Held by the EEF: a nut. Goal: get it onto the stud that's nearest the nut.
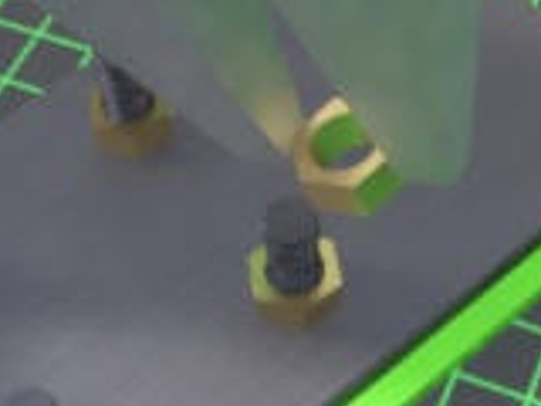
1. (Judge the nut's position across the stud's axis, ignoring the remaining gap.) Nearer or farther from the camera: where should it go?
farther
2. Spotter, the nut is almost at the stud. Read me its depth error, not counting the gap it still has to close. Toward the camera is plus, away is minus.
+2.0 mm
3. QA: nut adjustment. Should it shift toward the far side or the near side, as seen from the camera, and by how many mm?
Far side, 2.0 mm
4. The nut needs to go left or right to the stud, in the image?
Left
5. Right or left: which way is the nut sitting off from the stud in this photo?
right
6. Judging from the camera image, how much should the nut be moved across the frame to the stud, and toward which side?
7.0 mm toward the left
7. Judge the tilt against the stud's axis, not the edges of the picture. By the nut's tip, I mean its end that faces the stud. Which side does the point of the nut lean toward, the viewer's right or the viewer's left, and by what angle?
The viewer's right, 17°
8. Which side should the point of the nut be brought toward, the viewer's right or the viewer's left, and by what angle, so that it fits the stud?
The viewer's left, 17°
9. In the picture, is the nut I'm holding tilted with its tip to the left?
No
